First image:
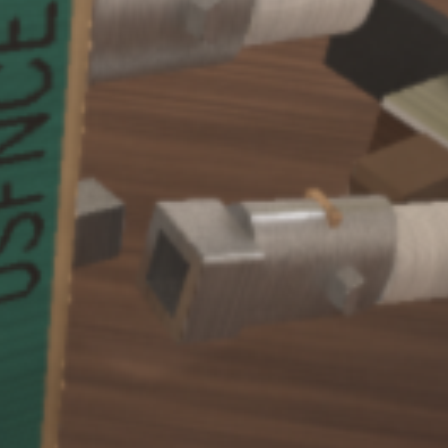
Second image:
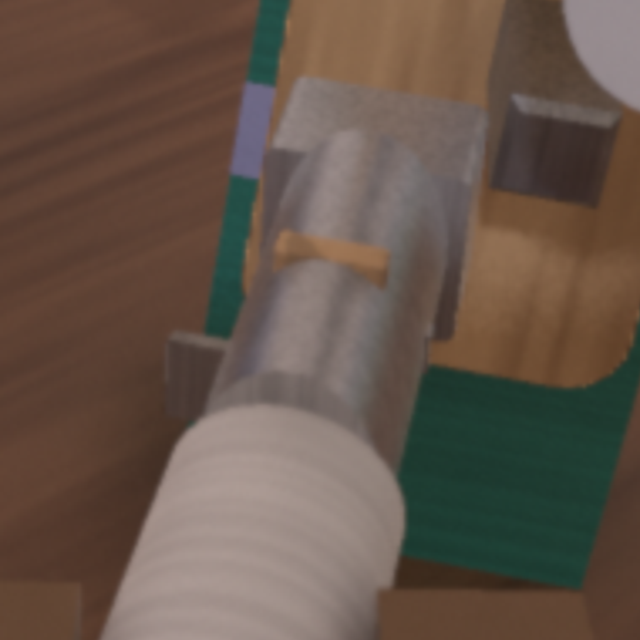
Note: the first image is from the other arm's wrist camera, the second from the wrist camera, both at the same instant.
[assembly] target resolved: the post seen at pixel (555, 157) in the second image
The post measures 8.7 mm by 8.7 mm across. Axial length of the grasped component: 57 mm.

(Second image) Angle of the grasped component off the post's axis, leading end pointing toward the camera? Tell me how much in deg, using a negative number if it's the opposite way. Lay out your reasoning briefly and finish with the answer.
Leading end at (384, 169)
30 mm back along its center line: (305, 432)
If it were straight, that would be at (364, 409)
The difference has a component of 28.6 px away from the camera
At about 12.66 px/mm, that's 28.6 / 12.66 = 2.3 mm
Its back end leans asin(2.3 / 30) = 4° that way, so its leading end points toward the camera
Final answer: 4

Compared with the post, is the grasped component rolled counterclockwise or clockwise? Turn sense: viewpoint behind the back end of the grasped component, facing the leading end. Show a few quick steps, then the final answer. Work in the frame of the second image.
Across its leading end, its midline runs from (289, 152) to (480, 185)
Matched to the post, that would run from (290, 145) to (479, 192)
So it's rolled about 5° counterclockwise
Final answer: counterclockwise

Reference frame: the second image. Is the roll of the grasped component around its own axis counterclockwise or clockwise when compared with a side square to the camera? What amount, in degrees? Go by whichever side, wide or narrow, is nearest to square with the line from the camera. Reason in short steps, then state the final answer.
Across its leading end, its midline runs from (289, 152) to (480, 185)
Square to the camera, that would run from (291, 140) to (477, 198)
So it's rolled about 9° counterclockwise
Final answer: 9° counterclockwise

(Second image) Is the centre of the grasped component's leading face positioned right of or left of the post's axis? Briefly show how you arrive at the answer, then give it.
Leading end at (384, 169), post at (555, 157)
Gap along the axis ≈ 1.6 mm
Pushed straight on, it lands at (385, 158)
Its miss has a component of 170.4 px left
Scale that way ≈ 12.88 px/mm
Offset = 170.4 / 12.88 = 13.2 mm
Final answer: left
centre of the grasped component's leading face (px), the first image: (166, 273)
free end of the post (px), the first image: (110, 216)
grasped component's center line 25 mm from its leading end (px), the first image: (308, 261)
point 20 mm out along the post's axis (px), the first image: (218, 192)
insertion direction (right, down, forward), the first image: [-0.83, 0.21, -0.52]
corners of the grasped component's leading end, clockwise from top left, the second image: (294, 72), (490, 104), (471, 262), (284, 229)
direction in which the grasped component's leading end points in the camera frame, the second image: [0.24, -0.47, 0.85]
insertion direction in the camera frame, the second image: [0.11, -0.40, 0.91]
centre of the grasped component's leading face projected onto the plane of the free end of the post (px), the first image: (157, 275)

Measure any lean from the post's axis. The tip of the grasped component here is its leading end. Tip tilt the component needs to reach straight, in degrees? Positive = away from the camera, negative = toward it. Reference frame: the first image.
-2°

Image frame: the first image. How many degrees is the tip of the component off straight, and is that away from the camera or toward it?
2°, away from the camera
